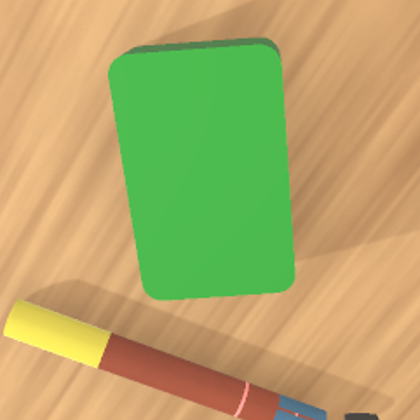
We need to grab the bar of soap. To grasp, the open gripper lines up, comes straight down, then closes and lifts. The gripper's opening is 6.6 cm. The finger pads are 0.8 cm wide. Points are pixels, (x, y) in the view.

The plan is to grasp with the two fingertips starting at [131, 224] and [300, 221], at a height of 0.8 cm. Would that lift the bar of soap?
Yes
